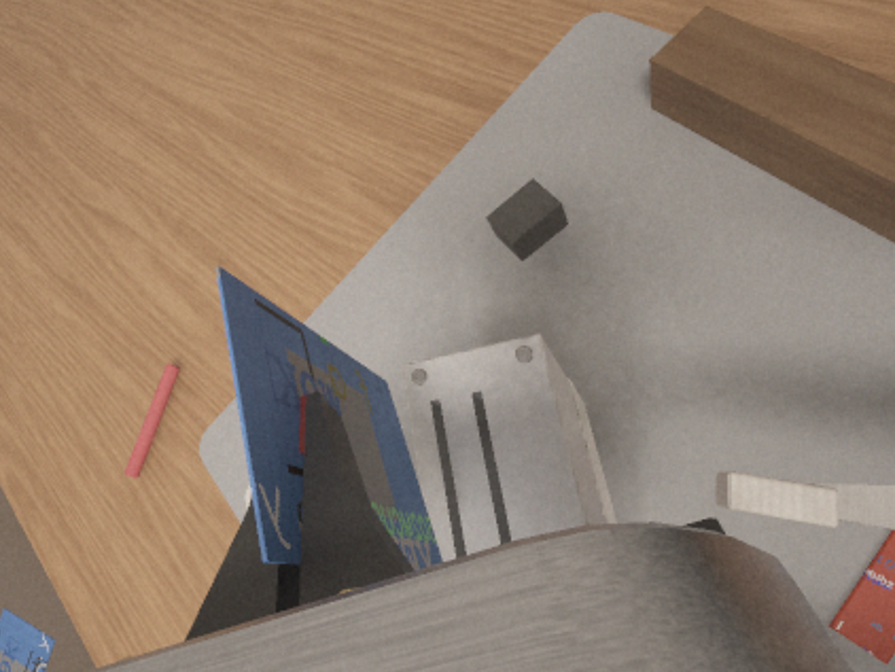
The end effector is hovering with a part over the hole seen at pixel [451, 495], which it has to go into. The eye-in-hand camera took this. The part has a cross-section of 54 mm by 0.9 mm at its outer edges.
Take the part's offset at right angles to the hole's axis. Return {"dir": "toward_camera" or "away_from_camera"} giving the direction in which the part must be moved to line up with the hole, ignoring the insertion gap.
{"dir": "toward_camera"}

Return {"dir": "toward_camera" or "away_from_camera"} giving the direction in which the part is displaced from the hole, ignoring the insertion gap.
{"dir": "away_from_camera"}

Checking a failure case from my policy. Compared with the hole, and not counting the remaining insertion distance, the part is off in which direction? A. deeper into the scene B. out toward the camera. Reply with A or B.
A

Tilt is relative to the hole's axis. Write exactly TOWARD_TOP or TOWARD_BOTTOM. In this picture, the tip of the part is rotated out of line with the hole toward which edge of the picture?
TOWARD_BOTTOM

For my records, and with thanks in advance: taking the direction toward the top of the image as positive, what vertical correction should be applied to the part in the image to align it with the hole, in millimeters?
-4.7 mm

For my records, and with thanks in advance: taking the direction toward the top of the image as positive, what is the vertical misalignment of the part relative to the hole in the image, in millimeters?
+4.7 mm

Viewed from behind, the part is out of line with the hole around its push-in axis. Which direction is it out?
Counterclockwise

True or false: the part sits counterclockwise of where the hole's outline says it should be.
True.

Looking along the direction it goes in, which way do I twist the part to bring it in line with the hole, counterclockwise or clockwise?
Twist it 10.6° clockwise.
